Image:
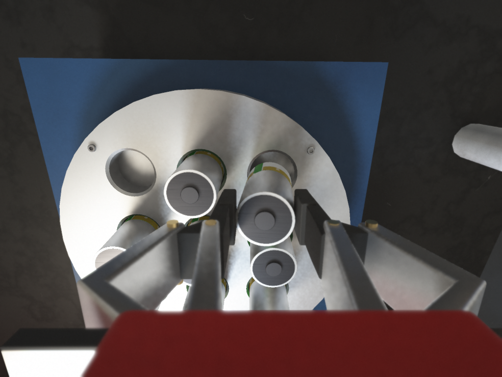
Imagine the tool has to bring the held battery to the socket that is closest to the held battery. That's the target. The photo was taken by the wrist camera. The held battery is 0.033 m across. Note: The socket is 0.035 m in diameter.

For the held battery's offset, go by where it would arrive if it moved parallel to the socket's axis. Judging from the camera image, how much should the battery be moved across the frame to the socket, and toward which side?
3.7 mm toward the right
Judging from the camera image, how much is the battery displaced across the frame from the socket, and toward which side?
3.7 mm toward the left
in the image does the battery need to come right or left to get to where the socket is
right
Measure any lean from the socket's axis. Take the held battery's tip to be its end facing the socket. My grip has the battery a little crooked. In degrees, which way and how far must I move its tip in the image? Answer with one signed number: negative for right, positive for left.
6°
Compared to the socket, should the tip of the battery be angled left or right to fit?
Left.
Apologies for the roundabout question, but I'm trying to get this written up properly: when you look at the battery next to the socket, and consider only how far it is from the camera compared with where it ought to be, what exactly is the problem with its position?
It's too far from the camera
